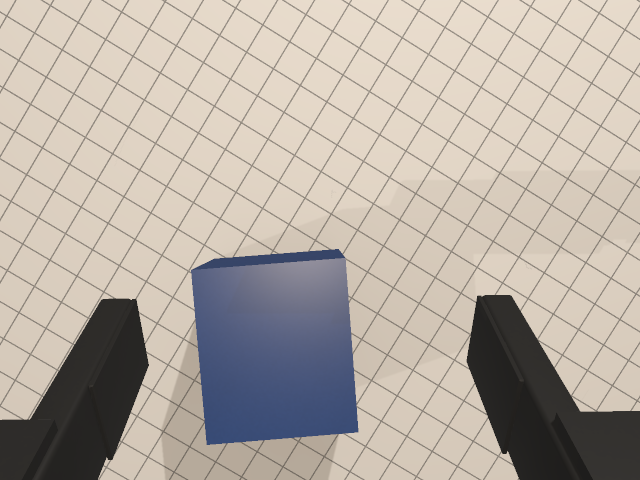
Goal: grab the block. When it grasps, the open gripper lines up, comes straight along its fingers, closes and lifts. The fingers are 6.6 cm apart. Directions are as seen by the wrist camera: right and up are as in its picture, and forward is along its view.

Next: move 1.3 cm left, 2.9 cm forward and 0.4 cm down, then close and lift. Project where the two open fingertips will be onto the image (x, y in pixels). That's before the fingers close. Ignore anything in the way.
(128, 327) and (387, 324)

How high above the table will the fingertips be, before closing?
2.2 cm

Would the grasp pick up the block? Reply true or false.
true

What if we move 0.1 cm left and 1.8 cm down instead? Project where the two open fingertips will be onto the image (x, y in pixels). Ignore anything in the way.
(138, 422) and (467, 417)

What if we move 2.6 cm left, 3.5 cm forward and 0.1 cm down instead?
(88, 315) and (336, 312)
